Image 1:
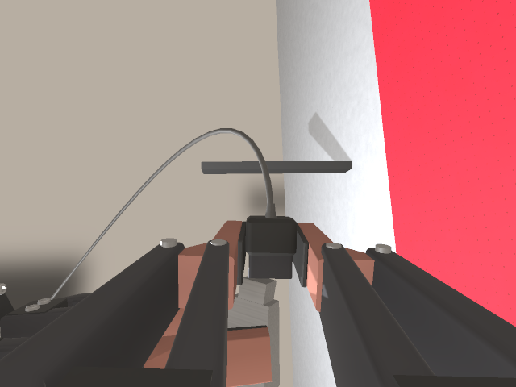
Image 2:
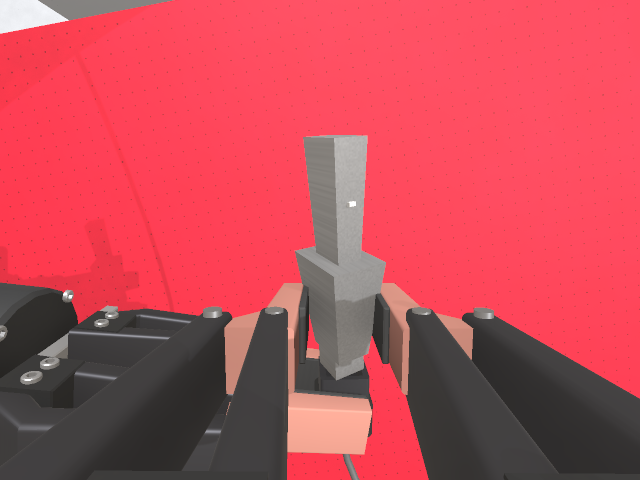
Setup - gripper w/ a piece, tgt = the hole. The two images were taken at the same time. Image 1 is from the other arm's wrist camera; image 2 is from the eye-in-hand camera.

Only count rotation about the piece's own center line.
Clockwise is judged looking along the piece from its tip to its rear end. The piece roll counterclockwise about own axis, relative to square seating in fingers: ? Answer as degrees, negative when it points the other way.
-29
